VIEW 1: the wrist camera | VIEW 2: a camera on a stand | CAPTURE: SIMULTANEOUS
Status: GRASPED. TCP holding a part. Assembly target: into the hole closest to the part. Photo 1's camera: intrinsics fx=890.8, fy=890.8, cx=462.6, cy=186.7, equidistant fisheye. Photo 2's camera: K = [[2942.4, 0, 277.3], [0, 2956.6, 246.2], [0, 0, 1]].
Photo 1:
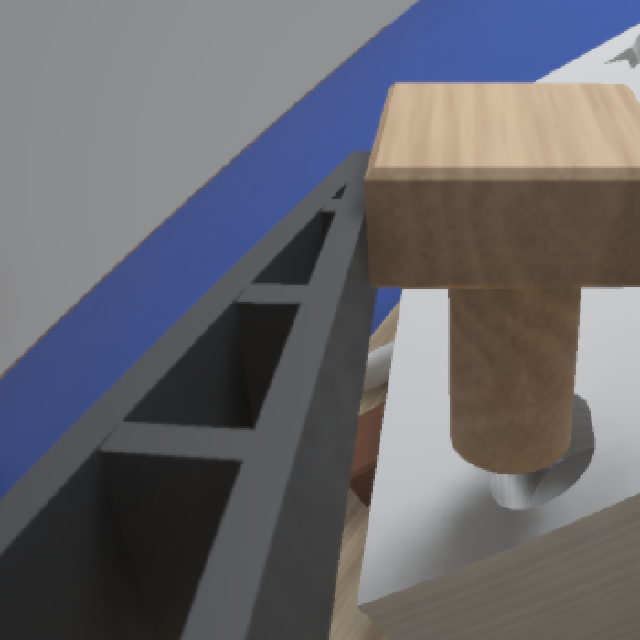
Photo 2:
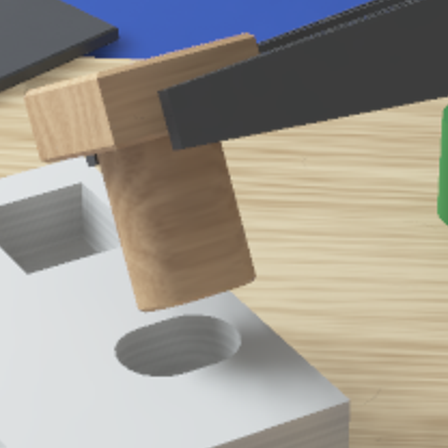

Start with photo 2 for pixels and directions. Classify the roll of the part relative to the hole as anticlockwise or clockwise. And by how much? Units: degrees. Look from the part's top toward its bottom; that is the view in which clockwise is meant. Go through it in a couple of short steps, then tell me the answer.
Across its bottom, its midline runs from (147, 312) to (247, 280)
Matched to the hole, that would run from (147, 312) to (248, 280)
So it's rolled about 1° anticlockwise
=> anticlockwise, 1 degree

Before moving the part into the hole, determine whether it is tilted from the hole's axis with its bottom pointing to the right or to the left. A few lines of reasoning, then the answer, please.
Bottom at (198, 296)
30 mm back along its center line: (158, 145)
If it were straight, that would be at (199, 160)
The difference has a component of 41.2 px to the left
At about 5.27 px/mm, that's 41.2 / 5.27 = 7.8 mm
Its top leans asin(7.8 / 30) = 15° that way, so its bottom points to the right
=> right

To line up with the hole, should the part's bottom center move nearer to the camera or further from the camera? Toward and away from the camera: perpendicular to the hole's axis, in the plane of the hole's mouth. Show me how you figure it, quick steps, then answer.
Photo 2: bottom at (198, 296), hole at (177, 345)
Photo 1: bottom at (509, 423), hole at (540, 448)
Let g be the gap along the axis, d the offset away from photo 2's camera, and s the offset to the right in photo 2
s ≈ 3.9 mm
In photo 2 it looks 9.4 mm out along the axis: 0.83 g + 0.55 d = 9.4
In photo 1 it looks 5.6 mm out along the axis: 0.81 g - 0.44 d - 0.38 s = 5.6
Solving: g = 9.9 mm, d = 2.1 mm
=> nearer

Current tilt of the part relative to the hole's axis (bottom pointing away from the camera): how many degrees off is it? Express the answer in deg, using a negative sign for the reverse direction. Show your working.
If it were straight, the part would be seen about 58° from end-on
It's seen about 85° from end-on
Its top leans 85 - 58 = 27° further from the camera, so its bottom points nearer to the camera
=> -27
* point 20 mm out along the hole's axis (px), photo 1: (474, 357)
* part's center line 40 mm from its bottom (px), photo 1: (516, 167)
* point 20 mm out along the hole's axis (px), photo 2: (178, 257)
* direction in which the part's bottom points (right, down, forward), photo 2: [0.25, 0.96, 0.07]
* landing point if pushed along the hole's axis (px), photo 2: (198, 339)
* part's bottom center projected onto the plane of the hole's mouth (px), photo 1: (541, 466)

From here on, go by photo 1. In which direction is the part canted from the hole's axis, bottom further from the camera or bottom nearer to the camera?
further

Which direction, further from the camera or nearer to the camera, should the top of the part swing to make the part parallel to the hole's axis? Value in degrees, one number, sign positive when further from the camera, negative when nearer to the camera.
+11
